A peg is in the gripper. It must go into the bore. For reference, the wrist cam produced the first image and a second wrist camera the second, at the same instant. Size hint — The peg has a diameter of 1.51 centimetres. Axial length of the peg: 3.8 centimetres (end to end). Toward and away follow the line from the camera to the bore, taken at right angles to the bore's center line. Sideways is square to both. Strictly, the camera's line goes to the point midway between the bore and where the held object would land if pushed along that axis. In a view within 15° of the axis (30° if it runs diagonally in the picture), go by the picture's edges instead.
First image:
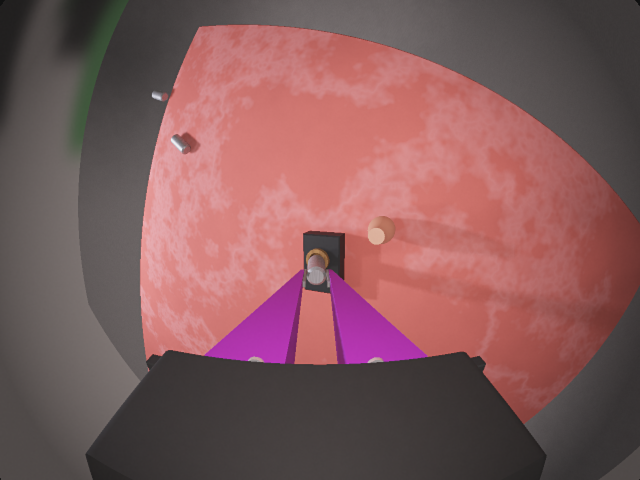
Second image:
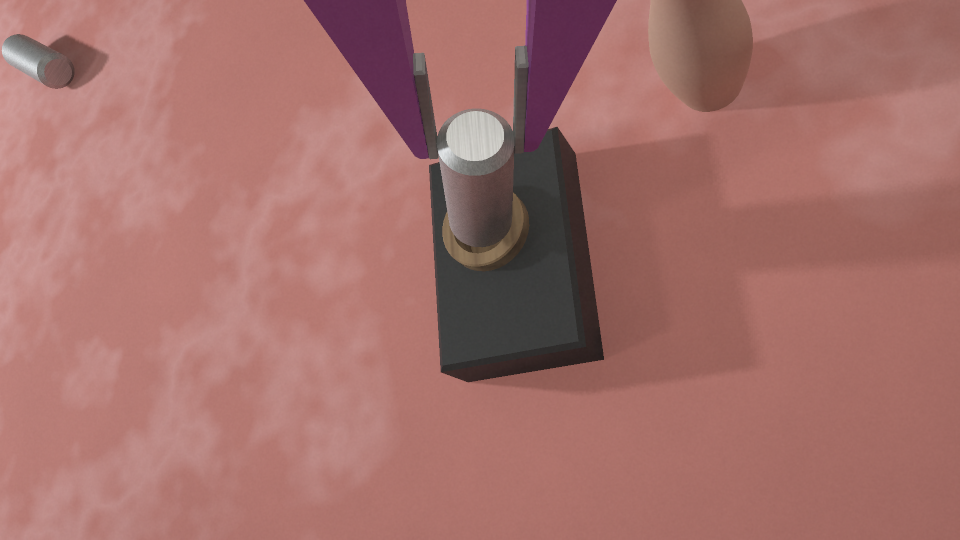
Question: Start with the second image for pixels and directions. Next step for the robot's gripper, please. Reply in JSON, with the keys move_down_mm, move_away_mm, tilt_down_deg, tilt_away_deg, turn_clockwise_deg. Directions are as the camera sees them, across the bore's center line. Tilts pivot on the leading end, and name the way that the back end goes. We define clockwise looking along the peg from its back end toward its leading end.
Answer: {"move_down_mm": 0.2, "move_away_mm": 1.0, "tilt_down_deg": 18, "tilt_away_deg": 14, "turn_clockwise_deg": 0}
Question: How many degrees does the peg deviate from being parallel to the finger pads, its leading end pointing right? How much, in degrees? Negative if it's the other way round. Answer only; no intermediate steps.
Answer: 0
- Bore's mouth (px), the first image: [316, 261]
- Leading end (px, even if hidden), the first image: [316, 262]
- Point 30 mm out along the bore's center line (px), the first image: [302, 271]
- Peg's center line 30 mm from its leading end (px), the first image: [316, 273]
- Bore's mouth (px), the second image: [481, 223]
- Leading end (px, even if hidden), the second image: [480, 221]
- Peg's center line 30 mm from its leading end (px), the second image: [476, 157]
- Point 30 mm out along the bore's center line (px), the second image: [422, 172]
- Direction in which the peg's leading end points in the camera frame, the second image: [0.04, 0.36, 0.93]
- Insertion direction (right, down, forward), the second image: [0.42, 0.29, 0.86]
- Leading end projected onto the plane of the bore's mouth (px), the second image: [484, 225]
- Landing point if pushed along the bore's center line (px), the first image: [317, 261]
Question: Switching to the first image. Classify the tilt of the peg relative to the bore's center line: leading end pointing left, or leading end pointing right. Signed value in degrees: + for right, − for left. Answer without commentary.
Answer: -23
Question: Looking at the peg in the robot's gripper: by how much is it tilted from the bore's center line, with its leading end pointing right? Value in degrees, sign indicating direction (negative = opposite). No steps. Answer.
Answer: -23
